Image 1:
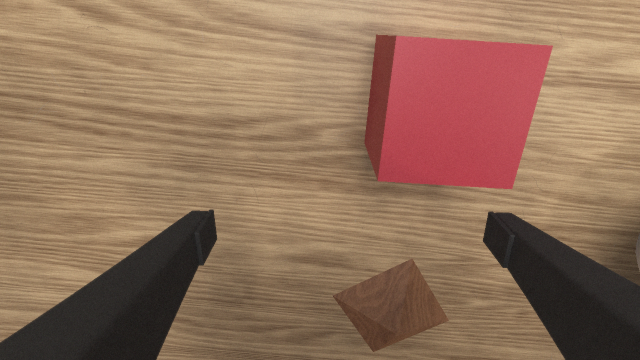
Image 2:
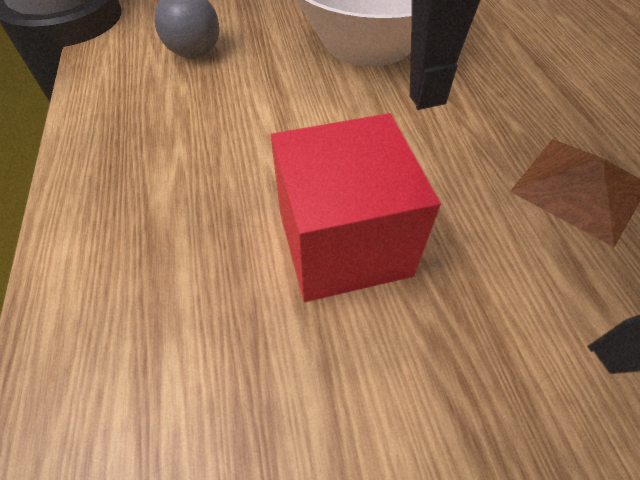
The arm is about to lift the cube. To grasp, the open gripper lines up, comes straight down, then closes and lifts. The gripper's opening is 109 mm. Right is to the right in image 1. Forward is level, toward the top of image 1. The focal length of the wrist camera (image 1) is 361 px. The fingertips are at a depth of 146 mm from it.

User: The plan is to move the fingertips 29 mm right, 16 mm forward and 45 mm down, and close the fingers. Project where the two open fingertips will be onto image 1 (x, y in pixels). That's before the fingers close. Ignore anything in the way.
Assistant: (294, 152) and (512, 153)

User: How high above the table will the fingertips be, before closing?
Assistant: 20 mm

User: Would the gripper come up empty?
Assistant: No

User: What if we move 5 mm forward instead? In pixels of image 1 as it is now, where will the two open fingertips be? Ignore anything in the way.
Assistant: (214, 214) and (487, 216)

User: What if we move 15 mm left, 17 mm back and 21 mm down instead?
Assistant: (200, 235) and (429, 236)

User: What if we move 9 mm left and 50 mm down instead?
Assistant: (224, 178) and (429, 179)

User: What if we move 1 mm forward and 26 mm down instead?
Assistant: (230, 195) and (463, 196)

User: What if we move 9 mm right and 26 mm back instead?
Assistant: (242, 276) and (494, 278)
